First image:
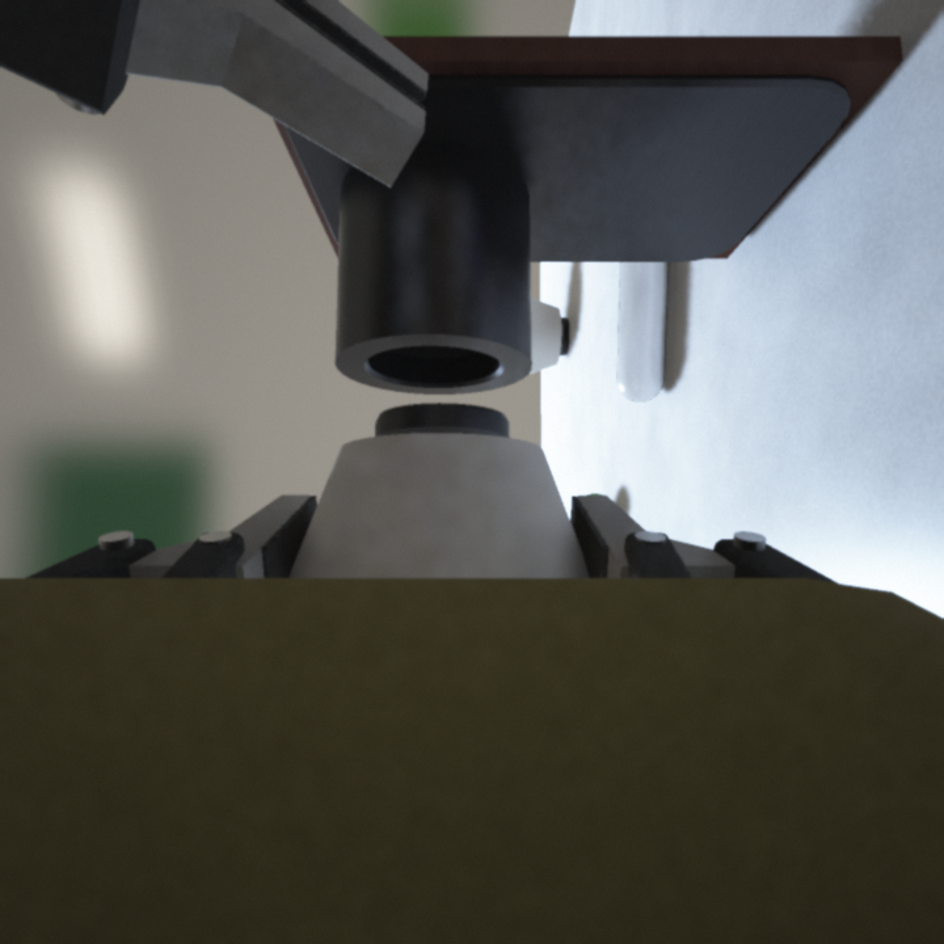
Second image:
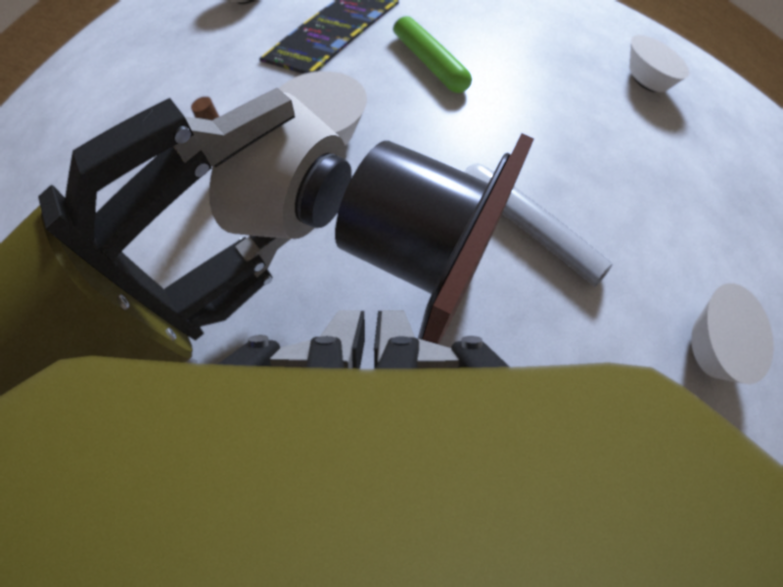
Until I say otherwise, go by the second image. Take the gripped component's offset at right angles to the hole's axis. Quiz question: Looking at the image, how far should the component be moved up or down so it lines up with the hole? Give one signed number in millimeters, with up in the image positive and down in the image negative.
+4.5 mm
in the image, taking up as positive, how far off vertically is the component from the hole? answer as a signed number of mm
-4.5 mm
